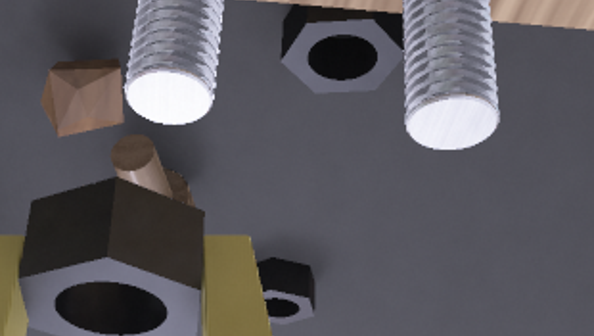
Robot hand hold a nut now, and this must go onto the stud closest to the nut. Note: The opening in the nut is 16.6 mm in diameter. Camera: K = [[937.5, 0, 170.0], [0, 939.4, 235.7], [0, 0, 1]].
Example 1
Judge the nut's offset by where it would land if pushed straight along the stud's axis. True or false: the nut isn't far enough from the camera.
True
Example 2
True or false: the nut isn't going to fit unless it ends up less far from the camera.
False
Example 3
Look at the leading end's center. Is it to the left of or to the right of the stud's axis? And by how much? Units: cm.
left, 0.49 cm
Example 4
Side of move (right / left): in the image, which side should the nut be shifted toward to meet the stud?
Right
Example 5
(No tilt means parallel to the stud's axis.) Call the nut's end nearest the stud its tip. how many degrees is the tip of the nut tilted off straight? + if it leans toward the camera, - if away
-3°
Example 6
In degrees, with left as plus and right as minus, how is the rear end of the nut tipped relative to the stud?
-2°
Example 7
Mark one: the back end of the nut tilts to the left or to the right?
right
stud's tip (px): [168, 99]
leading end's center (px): [119, 231]
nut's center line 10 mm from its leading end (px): [113, 288]
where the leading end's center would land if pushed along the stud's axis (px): [142, 80]
